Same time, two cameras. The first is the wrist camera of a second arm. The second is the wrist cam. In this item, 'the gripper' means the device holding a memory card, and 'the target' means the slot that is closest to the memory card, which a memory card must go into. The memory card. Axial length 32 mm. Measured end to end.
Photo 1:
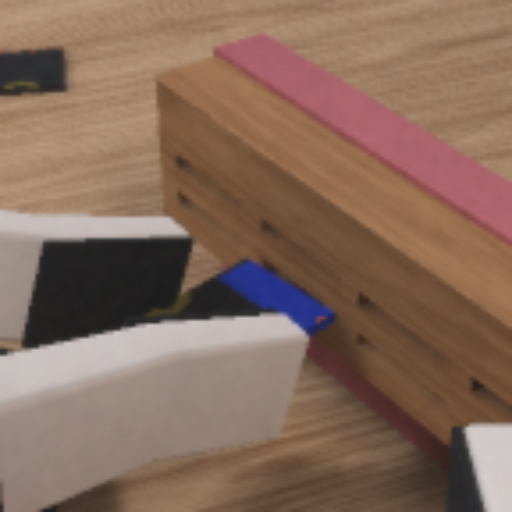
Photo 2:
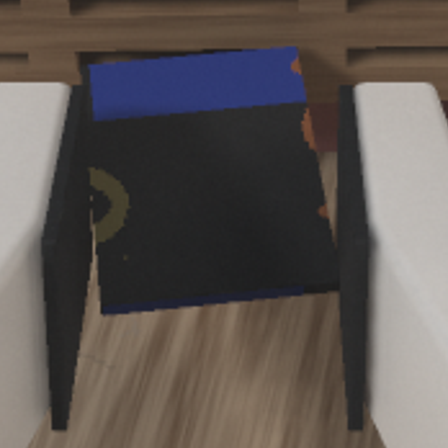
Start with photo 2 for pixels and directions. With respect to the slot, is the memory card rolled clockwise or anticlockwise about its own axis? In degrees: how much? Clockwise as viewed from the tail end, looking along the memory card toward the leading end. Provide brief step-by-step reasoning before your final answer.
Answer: Across its leading end, its midline runs from (80, 70) to (295, 51)
Matched to the slot, that would run from (80, 72) to (295, 49)
So it's rolled about 1° clockwise
Answer: clockwise, 1°
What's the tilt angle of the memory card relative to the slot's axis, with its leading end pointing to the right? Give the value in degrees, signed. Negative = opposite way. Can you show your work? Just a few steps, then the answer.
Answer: Leading end at (188, 60)
30 mm back along its center line: (219, 282)
If it were straight, that would be at (180, 272)
The difference has a component of 39.2 px to the right
At about 10.05 px/mm, that's 39.2 / 10.05 = 3.9 mm
Its tail end leans asin(3.9 / 30) = 7° that way, so its leading end points to the left
Answer: -7
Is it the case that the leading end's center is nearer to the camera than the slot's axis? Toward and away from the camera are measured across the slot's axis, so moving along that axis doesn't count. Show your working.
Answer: Photo 2: leading end at (188, 60), slot at (187, 60)
Photo 1: leading end at (290, 288), slot at (299, 293)
Let g be the gap along the axis, d the offset away from photo 2's camera, and s the offset to the right in photo 2
s ≈ 0.1 mm
In photo 2 it looks 0.1 mm out along the axis: 0.7 g + 0.72 d = 0.1
In photo 1 it looks -1.4 mm across the axis (down is positive): 0.73 d + 0.68 s = -1.4
Solving: g = 2.2 mm, d = -2.0 mm
Answer: yes
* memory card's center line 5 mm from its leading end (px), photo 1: (270, 300)
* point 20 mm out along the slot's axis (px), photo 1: (207, 328)
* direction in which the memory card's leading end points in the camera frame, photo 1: [0.75, -0.46, 0.47]
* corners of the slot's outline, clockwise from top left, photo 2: (74, 51), (299, 48), (299, 68), (77, 71)
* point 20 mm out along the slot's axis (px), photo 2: (182, 193)
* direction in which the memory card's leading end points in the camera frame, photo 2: [-0.13, -0.73, 0.67]
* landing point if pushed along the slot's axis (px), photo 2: (188, 47)
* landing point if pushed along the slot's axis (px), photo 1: (300, 284)
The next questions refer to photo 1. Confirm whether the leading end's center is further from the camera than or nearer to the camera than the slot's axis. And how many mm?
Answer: nearer, 1.4 mm
